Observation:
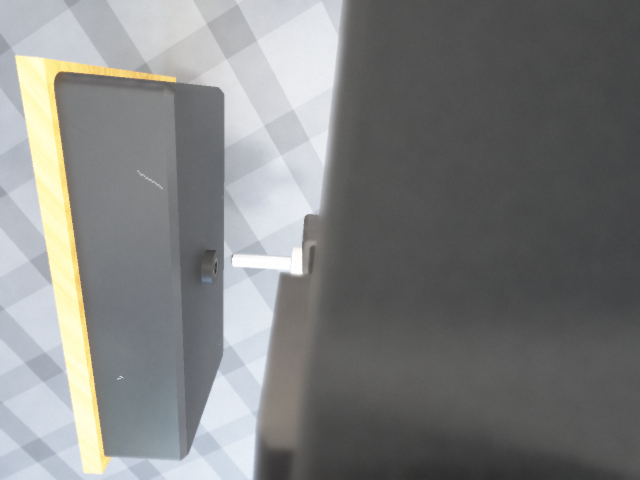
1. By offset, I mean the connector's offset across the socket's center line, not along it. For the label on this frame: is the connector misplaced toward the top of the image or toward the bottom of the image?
Top
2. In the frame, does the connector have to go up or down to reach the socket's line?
It has to go down in the frame.
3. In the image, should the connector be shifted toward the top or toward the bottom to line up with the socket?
Toward the bottom
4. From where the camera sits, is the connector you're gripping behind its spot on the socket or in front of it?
In front
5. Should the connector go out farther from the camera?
Yes
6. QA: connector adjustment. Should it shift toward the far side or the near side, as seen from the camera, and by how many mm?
Far side, 19.4 mm
